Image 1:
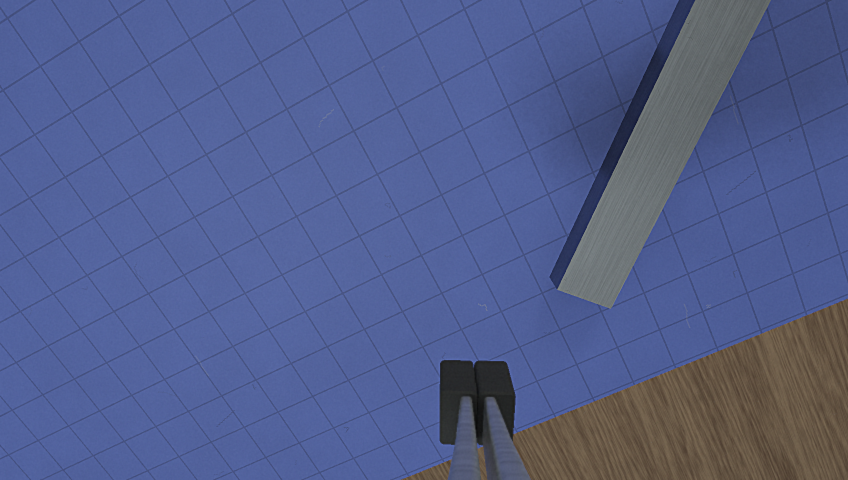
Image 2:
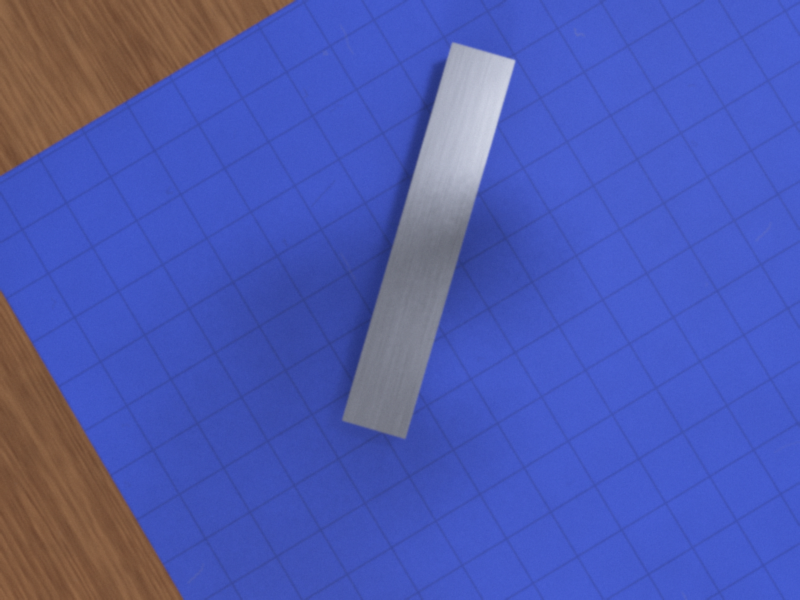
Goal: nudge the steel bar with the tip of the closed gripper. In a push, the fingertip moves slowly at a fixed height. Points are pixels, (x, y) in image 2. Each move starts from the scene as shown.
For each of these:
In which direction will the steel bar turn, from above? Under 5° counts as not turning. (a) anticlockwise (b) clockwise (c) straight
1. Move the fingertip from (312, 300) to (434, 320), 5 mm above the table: a
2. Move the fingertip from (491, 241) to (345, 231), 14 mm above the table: a
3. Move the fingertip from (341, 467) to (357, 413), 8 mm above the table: c
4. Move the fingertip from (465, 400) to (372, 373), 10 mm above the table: b
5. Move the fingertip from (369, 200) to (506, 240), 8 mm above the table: b
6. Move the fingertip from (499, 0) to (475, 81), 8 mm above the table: c
